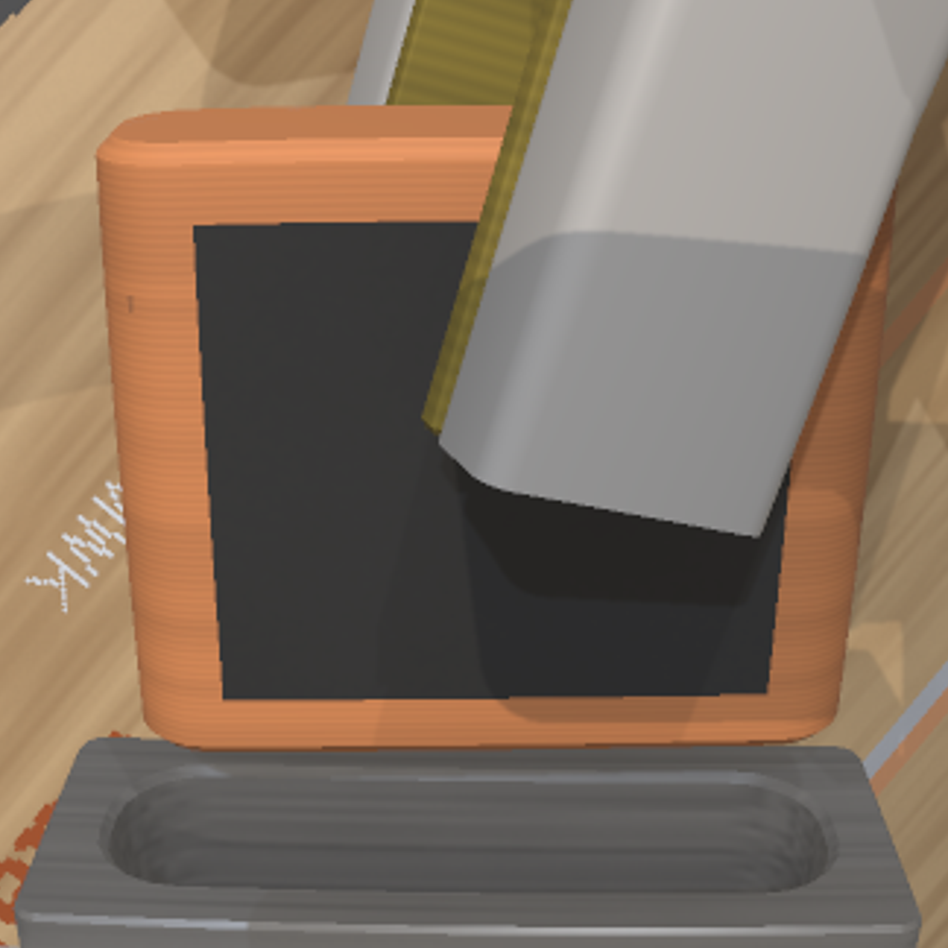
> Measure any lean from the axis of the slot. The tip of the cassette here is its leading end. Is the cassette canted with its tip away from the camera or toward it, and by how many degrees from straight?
Tip away from the camera, 3°
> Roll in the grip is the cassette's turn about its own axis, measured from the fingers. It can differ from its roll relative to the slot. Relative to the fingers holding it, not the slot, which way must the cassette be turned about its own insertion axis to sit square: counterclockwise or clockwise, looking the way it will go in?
Counterclockwise
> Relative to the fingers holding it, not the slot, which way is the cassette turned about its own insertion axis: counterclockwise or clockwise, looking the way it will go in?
Clockwise
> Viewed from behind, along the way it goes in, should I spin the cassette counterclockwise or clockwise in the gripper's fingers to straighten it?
counterclockwise
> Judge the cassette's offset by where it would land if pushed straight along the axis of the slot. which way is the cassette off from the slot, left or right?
right
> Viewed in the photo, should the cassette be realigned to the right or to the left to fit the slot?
Left
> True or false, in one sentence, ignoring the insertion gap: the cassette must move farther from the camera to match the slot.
False, it must not move farther from the camera.
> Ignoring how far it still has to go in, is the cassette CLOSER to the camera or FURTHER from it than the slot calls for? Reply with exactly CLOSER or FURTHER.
FURTHER
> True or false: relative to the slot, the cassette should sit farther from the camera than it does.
False
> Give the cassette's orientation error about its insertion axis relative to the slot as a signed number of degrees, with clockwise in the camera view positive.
-2°
